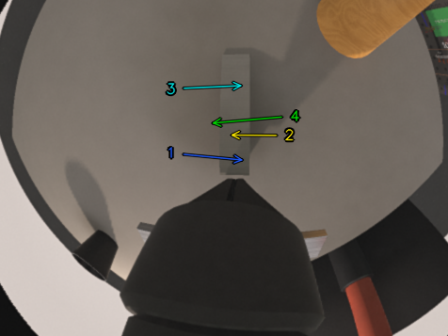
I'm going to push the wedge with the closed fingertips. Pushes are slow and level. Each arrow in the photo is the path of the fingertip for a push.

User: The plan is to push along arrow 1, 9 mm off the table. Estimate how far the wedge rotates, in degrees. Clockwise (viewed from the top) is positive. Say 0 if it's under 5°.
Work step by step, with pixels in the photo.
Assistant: The push goes from (183, 154) to (241, 159).
In the photo, it goes mostly right.
The center of mass is at (235, 124).
The push's line passes below the center of mass.
Pushing right, below the center of mass, turns it counterclockwise.
Answer: -35
